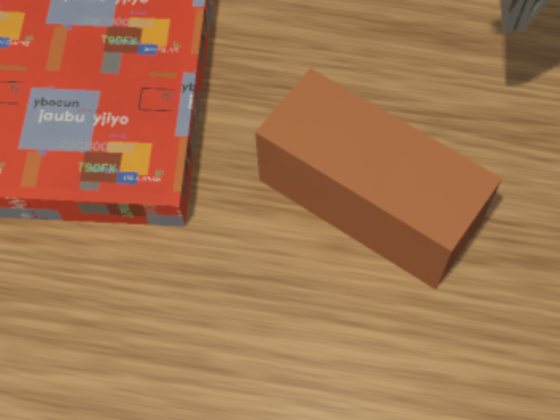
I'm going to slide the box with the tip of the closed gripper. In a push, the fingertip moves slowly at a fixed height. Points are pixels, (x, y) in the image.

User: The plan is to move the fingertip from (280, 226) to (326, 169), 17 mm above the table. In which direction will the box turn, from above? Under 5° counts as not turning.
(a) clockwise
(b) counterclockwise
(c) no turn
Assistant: a

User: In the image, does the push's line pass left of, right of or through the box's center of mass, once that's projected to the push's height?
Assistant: Left of it

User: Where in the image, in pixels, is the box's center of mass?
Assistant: (373, 179)
